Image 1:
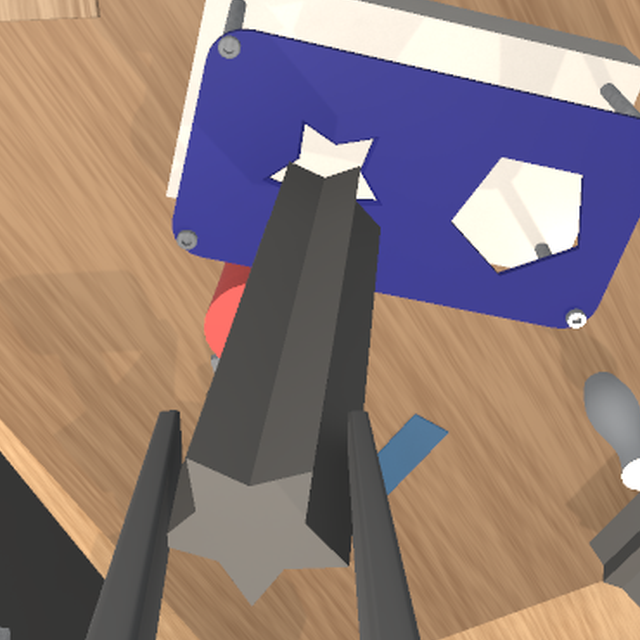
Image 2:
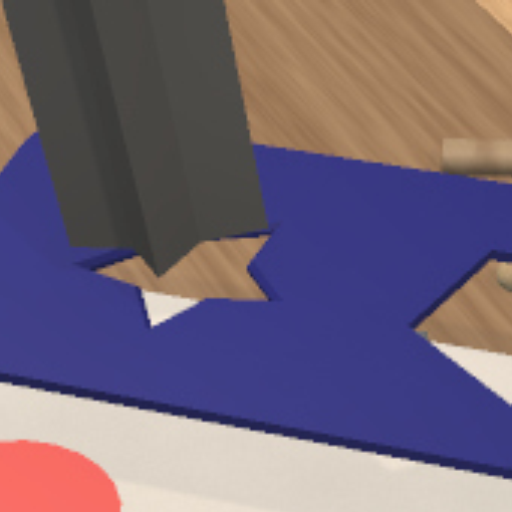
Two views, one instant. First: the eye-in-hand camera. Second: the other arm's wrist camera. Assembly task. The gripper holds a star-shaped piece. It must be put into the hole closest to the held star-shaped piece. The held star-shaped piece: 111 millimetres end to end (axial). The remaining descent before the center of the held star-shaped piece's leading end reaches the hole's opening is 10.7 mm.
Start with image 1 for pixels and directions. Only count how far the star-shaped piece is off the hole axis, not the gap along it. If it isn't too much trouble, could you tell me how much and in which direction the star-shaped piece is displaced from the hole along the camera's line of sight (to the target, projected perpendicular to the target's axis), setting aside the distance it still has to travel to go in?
4.2 mm away from the camera

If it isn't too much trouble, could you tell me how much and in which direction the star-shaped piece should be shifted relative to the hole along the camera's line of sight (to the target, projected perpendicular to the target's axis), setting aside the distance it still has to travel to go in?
4.2 mm toward the camera

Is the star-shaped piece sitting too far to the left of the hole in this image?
Yes

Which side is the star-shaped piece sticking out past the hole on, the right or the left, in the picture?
left

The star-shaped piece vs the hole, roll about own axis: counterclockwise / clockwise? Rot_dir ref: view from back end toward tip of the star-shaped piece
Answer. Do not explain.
Counterclockwise

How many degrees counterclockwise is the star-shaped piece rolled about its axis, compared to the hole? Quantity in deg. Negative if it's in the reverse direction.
+13

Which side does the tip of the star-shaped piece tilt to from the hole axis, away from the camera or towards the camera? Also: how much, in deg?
3° away
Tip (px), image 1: [324, 207]
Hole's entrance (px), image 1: [327, 175]
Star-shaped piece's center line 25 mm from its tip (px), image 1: [313, 253]
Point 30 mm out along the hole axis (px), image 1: [331, 230]
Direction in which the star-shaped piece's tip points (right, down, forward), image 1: [0.14, -0.37, 0.92]
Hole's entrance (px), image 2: [188, 262]
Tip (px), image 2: [172, 220]
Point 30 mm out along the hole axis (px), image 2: [175, 93]
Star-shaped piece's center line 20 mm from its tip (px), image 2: [145, 102]
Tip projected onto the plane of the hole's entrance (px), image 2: [177, 277]
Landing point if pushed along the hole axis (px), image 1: [323, 188]

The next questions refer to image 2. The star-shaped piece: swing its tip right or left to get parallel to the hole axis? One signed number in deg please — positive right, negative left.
-7

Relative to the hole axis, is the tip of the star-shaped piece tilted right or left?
Right

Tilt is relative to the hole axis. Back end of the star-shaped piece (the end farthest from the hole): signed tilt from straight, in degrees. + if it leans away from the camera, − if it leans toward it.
3°
